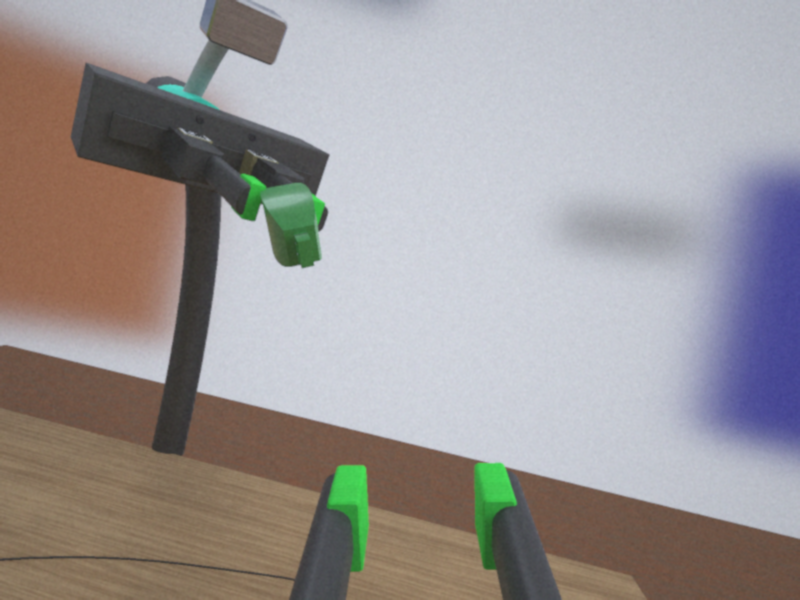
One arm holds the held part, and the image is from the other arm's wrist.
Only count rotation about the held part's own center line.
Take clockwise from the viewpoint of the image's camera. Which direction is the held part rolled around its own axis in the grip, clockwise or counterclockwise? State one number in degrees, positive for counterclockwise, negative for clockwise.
29.9
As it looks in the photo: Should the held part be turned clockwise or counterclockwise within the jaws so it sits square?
Clockwise
